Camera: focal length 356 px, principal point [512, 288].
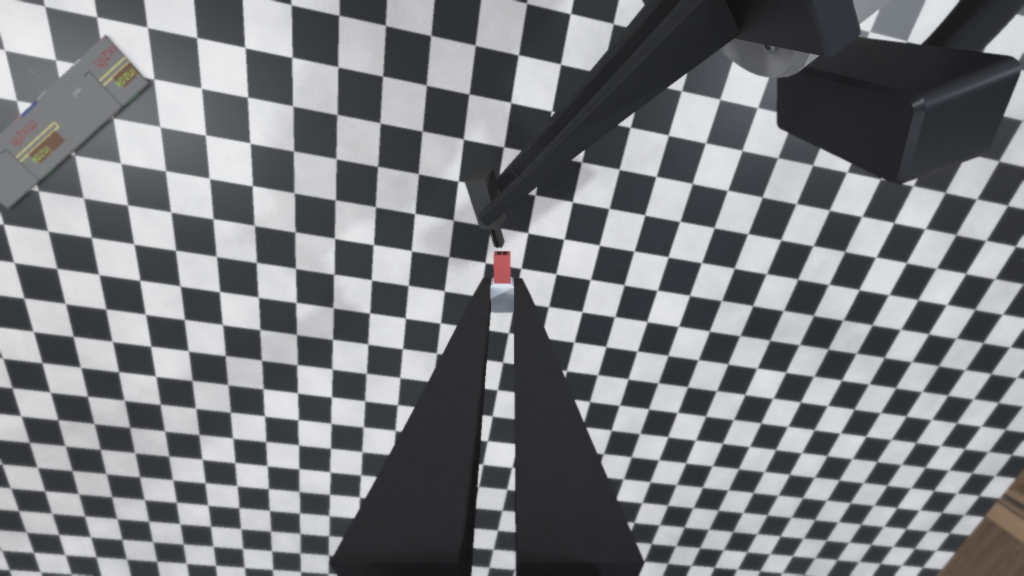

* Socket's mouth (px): [502, 252]
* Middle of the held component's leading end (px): [500, 246]
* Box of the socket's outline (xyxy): [497, 251, 507, 254]
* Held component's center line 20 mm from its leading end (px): [487, 204]
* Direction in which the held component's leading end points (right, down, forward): [0.22, 0.74, 0.63]
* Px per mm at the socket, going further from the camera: 0.7
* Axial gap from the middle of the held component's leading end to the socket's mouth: 2 mm
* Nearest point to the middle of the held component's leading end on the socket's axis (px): [502, 249]
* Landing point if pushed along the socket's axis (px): [500, 250]

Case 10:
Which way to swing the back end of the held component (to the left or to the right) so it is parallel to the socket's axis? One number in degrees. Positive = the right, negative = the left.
13.2

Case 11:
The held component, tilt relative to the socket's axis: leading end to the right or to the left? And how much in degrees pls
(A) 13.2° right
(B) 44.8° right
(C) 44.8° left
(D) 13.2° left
A

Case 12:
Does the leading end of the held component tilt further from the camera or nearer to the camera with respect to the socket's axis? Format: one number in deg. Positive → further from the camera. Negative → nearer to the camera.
16.4

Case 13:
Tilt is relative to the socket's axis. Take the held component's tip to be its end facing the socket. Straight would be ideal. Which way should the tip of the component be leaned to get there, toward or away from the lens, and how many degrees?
Toward the lens, 16.4°

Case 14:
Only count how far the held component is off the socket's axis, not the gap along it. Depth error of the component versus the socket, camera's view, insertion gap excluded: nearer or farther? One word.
farther

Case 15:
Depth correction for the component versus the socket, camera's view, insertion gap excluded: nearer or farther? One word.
nearer

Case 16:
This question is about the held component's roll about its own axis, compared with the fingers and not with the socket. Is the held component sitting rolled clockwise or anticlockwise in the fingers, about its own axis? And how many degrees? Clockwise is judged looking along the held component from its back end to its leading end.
Unclear from this view: probably between 67.0° clockwise and 12.0° clockwise. I'd look again from closer, or from another side.

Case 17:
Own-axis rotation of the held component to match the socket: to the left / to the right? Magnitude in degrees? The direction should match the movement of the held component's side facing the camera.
Can't tell exactly from this view: probably between 9.0° left and 47.0° right. I'd look again from closer, or from another side.
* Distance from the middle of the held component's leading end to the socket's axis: 4 mm
